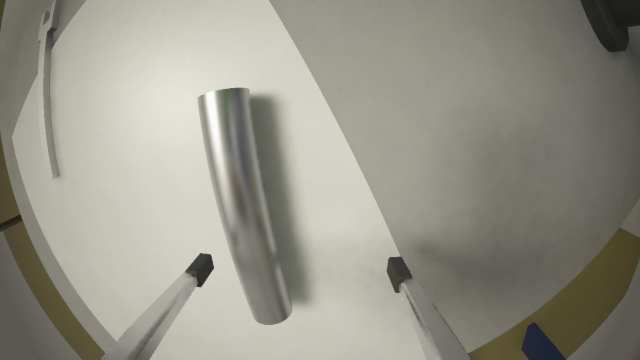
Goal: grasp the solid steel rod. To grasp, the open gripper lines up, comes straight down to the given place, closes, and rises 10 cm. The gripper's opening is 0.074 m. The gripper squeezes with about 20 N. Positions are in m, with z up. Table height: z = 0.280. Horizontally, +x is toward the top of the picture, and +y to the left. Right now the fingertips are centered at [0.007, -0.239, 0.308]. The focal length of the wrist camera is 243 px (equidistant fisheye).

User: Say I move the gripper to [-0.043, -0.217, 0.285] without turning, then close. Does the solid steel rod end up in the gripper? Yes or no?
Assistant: No
